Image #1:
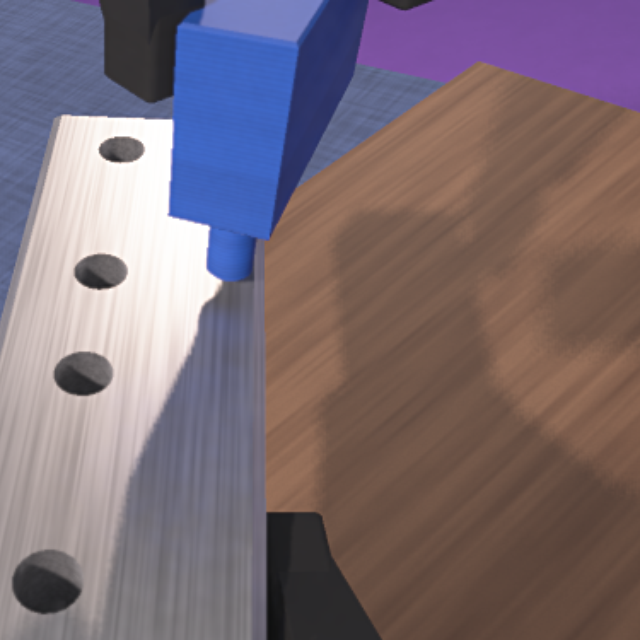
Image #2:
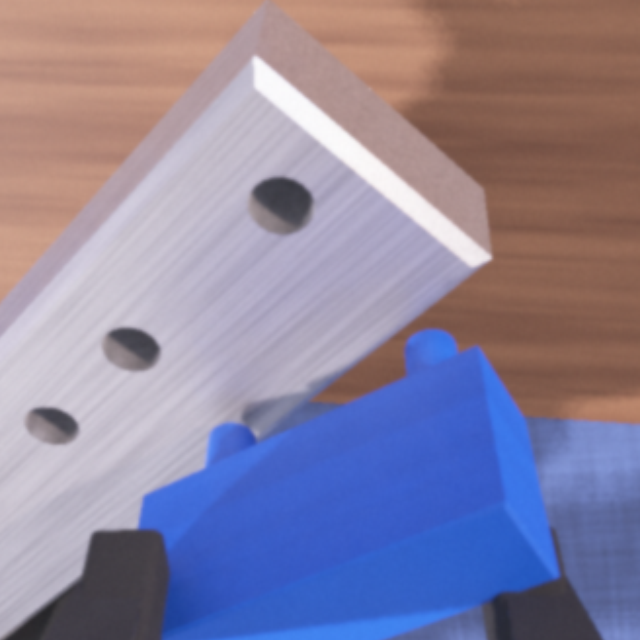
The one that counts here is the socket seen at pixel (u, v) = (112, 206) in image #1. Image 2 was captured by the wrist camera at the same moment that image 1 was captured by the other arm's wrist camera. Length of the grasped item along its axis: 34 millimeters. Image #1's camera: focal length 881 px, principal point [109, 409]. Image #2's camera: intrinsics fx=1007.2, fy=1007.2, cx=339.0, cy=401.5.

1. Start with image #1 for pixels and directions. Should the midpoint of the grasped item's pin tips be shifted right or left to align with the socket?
Left
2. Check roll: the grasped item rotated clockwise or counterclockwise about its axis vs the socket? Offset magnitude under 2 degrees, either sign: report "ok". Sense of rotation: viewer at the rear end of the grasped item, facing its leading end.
Clockwise
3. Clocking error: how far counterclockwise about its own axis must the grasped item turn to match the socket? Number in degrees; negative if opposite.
17
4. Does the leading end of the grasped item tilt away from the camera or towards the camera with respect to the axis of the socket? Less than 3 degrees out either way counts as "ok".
Towards
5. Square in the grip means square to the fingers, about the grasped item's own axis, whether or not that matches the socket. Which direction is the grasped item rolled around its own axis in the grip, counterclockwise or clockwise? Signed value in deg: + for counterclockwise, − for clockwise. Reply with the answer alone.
31
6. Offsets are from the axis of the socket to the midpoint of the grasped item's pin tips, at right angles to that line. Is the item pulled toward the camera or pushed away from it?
pulled
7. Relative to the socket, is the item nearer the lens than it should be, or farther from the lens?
Nearer
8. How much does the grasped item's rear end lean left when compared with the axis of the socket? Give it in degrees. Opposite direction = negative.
0
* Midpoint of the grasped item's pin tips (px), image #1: [259, 212]
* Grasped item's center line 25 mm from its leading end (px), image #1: [284, 37]
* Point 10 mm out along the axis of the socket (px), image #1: [111, 146]
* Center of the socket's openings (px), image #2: [201, 282]
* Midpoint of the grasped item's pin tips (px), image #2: [327, 393]
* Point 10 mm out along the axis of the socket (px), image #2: [188, 339]
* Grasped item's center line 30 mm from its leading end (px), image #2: [328, 585]
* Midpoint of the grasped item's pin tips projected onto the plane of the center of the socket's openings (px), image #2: [328, 385]
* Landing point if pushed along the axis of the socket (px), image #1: [258, 221]
